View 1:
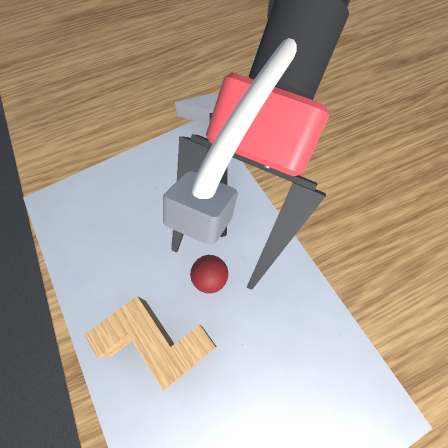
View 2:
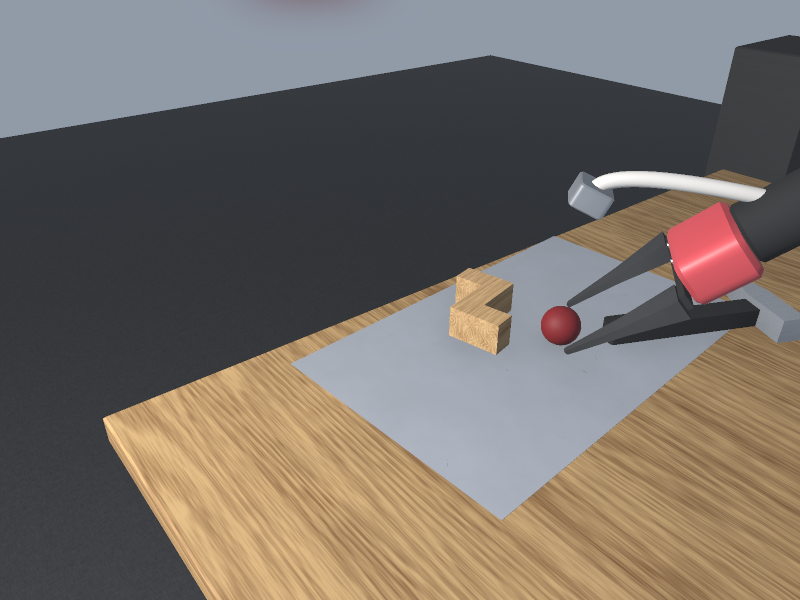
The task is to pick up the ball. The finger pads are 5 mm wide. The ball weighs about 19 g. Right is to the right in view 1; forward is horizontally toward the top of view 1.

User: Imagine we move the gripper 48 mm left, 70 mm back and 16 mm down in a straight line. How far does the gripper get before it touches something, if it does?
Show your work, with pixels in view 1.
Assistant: Path of the gripper's tip: (210, 268) to (163, 340)
Height above the table: 18 mm to 2 mm
After 61 mm, a finger hits the Z-shaped piece at (142, 301).
Answer: About 61 mm
